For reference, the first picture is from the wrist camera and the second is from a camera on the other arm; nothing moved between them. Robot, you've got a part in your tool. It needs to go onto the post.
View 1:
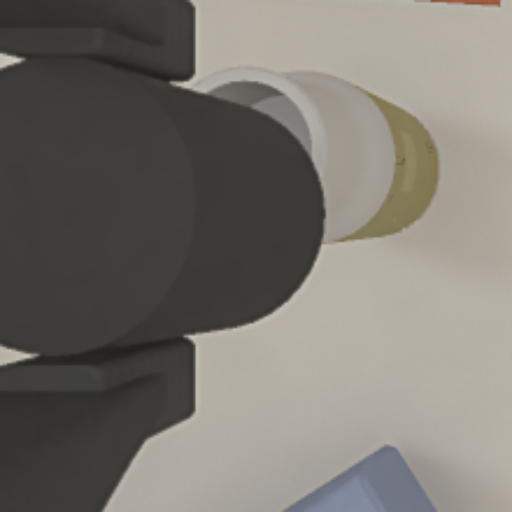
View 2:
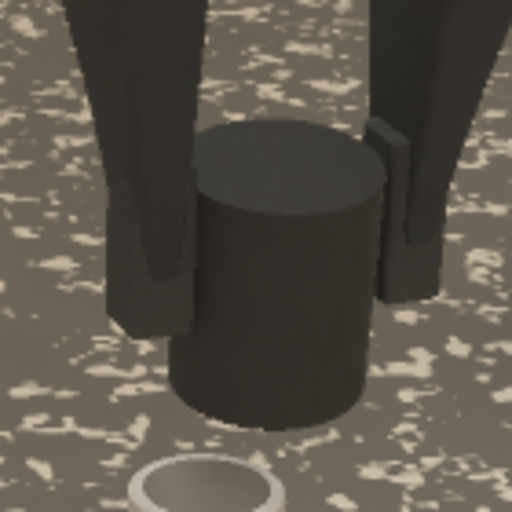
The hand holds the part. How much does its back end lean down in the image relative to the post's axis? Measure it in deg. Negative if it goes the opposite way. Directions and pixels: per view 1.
-2
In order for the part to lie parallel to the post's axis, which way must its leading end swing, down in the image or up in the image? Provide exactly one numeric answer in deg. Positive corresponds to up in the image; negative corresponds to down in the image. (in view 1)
2
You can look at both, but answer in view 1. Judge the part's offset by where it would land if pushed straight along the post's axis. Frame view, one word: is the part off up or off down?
down
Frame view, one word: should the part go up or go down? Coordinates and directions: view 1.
up
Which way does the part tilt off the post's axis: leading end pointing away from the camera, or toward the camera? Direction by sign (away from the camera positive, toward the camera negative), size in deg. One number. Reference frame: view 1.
-6
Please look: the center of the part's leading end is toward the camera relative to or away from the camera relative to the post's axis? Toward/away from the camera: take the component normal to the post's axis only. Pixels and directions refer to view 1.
toward
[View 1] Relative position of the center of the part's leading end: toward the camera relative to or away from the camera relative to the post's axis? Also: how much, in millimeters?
toward, 2 mm
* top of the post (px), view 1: (244, 147)
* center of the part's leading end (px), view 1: (216, 215)
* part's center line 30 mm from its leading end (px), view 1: (62, 205)
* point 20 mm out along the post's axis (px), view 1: (186, 137)
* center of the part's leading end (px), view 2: (266, 378)
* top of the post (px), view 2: (206, 487)
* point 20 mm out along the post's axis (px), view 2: (212, 351)
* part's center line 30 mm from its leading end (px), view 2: (280, 175)
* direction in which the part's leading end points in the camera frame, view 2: [-0.06, 0.79, 0.60]
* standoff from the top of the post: 14 mm
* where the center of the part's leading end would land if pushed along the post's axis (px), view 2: (261, 473)
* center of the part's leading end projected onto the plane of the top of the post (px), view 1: (255, 215)
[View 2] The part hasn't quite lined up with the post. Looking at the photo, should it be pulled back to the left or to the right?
It should be pulled back to the left.
